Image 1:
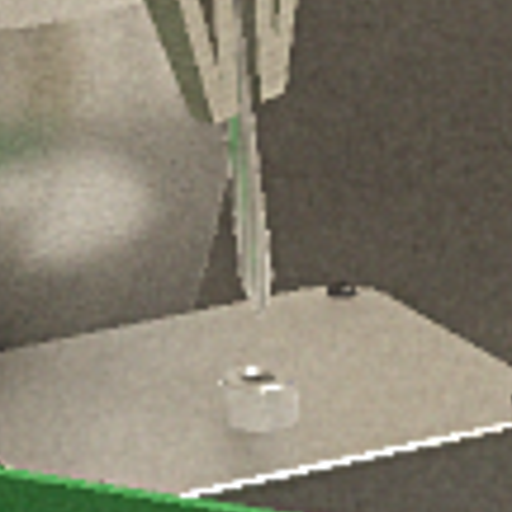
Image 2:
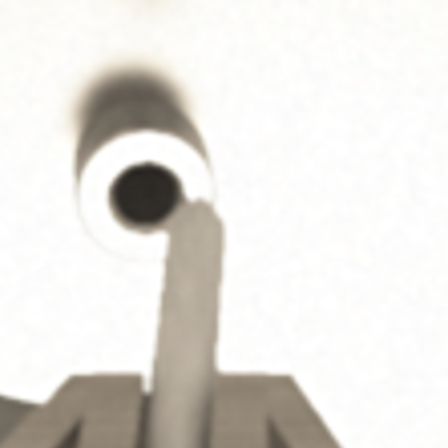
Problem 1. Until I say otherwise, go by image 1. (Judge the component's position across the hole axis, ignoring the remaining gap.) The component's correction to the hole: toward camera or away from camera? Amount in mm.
Toward camera, 4.1 mm.

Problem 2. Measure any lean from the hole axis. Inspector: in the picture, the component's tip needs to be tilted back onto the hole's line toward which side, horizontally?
Left

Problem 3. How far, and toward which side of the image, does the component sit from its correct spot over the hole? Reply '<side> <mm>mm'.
right 0.7mm

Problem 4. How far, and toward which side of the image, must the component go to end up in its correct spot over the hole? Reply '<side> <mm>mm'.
left 0.7mm

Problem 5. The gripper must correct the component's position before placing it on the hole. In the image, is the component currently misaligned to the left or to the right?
To the right

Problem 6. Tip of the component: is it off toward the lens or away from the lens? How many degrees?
Away from the lens, 4°

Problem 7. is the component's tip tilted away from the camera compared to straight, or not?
yes

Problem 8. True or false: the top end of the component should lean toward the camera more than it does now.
False
